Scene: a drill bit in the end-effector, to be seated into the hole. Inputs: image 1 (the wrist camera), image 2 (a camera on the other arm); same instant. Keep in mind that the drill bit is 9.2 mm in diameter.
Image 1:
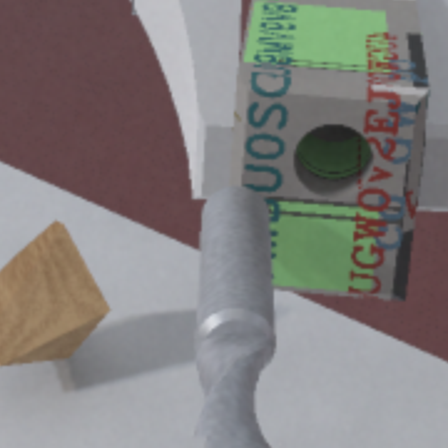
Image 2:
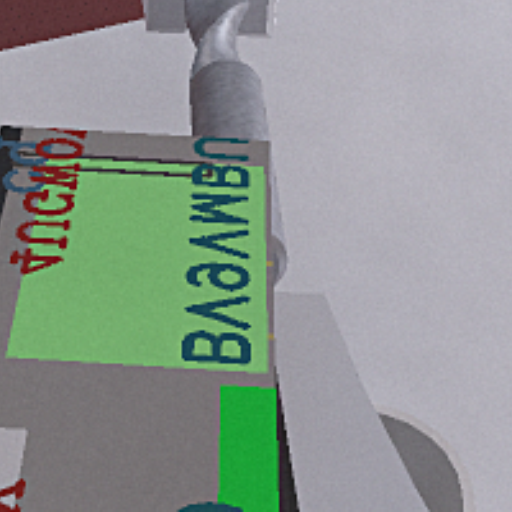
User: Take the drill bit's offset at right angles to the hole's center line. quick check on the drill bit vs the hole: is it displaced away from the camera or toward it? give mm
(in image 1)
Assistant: away from the camera, 8 mm
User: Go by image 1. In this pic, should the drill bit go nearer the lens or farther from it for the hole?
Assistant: Nearer
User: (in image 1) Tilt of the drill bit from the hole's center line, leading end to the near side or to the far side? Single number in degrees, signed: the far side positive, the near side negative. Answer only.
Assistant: 0.6
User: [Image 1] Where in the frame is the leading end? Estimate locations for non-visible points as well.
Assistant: (235, 214)
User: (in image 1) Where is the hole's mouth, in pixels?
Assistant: (333, 161)
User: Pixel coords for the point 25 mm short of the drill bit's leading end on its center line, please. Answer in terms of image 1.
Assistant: (235, 304)
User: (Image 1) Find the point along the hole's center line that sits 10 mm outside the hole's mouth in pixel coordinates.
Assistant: (333, 192)
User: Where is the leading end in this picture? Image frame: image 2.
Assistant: (244, 267)
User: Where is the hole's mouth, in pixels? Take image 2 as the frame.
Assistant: (123, 215)
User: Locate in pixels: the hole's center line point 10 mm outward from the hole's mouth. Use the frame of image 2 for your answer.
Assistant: (130, 159)
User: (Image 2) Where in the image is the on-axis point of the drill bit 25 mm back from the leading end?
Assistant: (230, 133)
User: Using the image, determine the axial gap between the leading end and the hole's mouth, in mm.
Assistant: 3
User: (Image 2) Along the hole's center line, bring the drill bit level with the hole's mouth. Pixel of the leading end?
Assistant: (244, 285)
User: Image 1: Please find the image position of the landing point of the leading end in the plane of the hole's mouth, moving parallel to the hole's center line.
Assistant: (237, 205)
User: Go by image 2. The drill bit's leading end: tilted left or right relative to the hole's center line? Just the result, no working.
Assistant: right
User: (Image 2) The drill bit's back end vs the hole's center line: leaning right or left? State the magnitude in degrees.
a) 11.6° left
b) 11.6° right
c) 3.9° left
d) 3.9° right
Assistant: c
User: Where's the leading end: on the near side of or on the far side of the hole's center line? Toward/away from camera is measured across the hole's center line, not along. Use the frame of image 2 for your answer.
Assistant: far side
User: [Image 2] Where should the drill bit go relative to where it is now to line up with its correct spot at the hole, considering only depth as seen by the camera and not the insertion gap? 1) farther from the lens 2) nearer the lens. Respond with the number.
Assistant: 2
